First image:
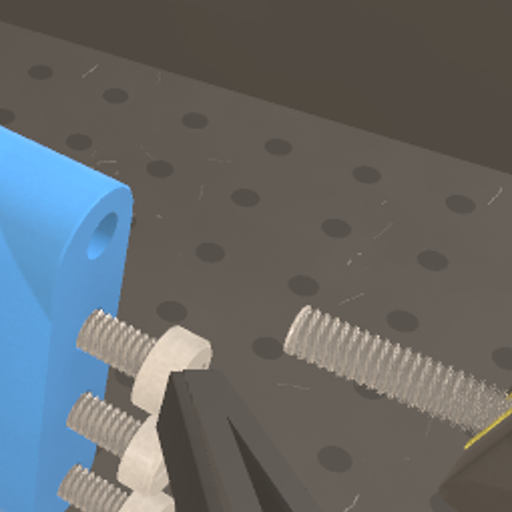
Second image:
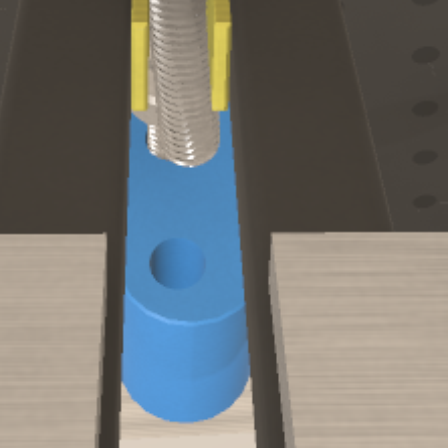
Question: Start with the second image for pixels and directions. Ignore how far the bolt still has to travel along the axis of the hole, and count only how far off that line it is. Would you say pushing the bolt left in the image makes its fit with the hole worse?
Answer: No
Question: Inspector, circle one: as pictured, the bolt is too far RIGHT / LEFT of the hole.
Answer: Right
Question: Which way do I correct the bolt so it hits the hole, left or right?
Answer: left
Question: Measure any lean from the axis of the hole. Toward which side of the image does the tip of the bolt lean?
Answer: Right
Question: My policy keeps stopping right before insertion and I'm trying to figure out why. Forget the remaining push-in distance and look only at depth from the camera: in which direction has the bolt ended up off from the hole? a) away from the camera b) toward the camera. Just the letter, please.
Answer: b
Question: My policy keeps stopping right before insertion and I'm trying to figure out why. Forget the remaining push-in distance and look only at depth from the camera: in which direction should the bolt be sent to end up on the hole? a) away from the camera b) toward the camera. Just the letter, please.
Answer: a
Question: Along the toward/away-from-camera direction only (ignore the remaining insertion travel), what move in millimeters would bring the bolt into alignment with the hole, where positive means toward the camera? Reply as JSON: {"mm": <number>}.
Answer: {"mm": -2}
